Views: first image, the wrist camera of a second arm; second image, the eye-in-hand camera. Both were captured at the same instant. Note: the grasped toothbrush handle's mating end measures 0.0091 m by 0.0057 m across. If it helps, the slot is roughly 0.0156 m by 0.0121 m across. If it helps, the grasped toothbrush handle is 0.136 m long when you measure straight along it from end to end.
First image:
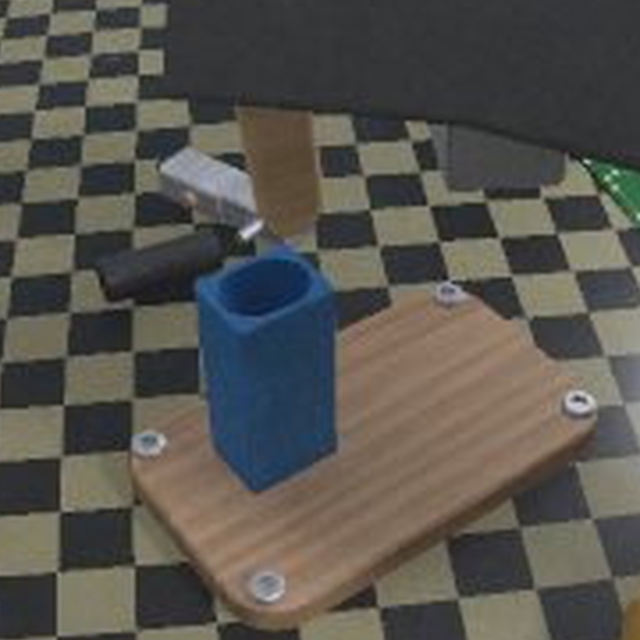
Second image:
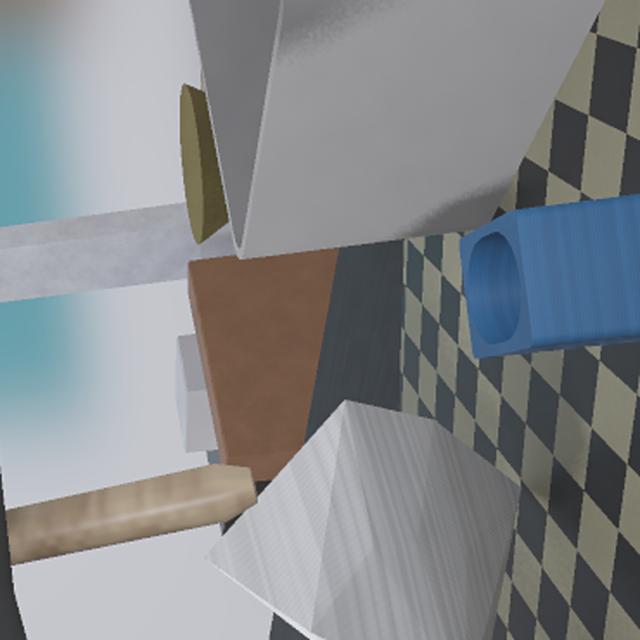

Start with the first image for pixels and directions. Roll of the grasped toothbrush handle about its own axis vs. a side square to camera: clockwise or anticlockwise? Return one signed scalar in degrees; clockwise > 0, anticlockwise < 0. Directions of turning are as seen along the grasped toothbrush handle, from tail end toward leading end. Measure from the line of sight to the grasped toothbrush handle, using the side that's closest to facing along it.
-4
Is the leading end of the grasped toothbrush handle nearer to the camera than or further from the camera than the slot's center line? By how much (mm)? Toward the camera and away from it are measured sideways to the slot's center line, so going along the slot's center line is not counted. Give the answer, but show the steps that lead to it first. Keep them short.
The first image: leading end at (293, 226), slot at (264, 286)
The second image: leading end at (254, 485), slot at (492, 289)
Let g be the gap along the axis, d the offset away from the first image's camera, and s the offset to the right in the first image
s ≈ 4.7 mm
In the first image it looks 7.7 mm out along the axis: 0.76 g + 0.65 d - 0.01 s = 7.7
In the second image it looks 27.3 mm out along the axis: 0.94 g - 0.15 d - 0.3 s = 27.3
Solving: g = 27.3 mm, d = -20.1 mm
Answer: Nearer, 20.1 mm
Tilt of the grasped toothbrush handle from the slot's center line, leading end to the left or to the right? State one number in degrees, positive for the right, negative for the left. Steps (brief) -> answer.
Leading end at (293, 226)
10 mm back along its center line: (285, 175)
If it were straight, that would be at (291, 163)
The difference has a component of 7.0 px to the left
At about 7.93 px/mm, that's 7.0 / 7.93 = 0.9 mm
Its tail end leans asin(0.9 / 10) = 5° that way, so its leading end points to the right
Answer: 5
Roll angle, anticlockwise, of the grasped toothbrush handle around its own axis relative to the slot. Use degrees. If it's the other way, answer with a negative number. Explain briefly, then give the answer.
Across its leading end, its midline runs from (273, 230) to (314, 221)
Matched to the slot, that would run from (276, 236) to (310, 216)
So it's rolled about 23° clockwise
Answer: -23
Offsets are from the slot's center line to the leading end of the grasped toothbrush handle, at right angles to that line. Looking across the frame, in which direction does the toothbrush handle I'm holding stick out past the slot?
To the right.
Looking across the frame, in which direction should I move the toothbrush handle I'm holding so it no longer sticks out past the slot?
To the left.
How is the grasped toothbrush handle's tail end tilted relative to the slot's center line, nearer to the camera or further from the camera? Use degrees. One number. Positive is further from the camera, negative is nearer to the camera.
-12
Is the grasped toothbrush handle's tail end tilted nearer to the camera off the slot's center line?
Yes
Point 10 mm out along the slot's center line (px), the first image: (261, 236)
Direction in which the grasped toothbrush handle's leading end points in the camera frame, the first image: [0.03, 0.58, 0.81]
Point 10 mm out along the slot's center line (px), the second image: (399, 300)
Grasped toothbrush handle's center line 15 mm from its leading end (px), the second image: (131, 511)
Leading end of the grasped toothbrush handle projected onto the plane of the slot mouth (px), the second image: (493, 461)
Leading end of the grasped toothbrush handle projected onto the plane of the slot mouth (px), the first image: (299, 374)
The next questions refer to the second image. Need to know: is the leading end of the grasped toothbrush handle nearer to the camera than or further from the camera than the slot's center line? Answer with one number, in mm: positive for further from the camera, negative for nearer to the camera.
6.1
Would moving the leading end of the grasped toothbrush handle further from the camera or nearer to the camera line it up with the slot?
Nearer
